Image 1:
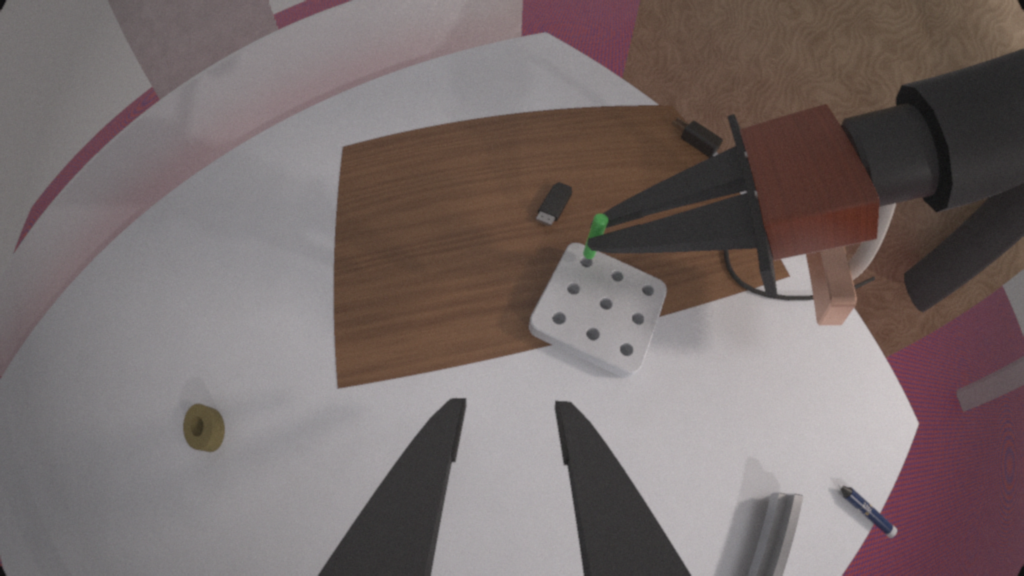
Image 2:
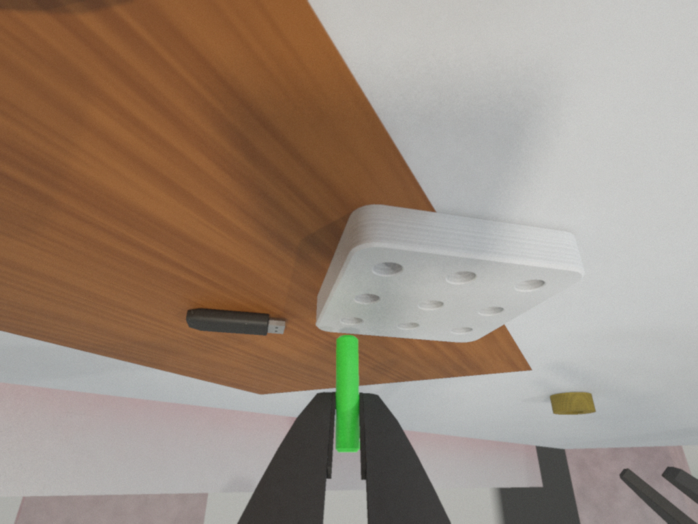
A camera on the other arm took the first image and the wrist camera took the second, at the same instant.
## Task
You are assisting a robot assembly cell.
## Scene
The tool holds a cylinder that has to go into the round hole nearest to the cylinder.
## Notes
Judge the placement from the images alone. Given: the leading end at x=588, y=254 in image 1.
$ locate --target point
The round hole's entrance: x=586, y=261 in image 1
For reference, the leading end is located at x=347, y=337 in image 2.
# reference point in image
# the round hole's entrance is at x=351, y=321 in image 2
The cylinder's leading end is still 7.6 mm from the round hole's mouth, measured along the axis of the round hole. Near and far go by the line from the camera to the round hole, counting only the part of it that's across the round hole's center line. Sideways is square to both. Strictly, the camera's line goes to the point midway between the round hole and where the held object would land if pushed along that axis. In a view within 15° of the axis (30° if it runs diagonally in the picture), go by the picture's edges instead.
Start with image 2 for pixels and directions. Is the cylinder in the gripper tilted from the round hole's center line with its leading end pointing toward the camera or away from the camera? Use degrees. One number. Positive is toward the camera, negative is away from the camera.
0
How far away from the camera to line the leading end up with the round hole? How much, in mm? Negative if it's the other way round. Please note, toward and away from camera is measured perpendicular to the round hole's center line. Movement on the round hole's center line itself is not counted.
0
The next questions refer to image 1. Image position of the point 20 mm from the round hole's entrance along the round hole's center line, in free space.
x=591, y=247
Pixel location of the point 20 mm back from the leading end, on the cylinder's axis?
x=593, y=239
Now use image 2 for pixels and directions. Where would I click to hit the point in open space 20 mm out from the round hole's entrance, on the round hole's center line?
x=351, y=365
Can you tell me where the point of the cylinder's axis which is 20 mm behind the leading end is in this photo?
x=347, y=383
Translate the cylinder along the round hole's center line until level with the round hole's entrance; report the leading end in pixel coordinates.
x=347, y=321
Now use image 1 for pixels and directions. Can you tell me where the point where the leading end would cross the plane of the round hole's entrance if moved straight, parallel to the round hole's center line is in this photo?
x=586, y=259
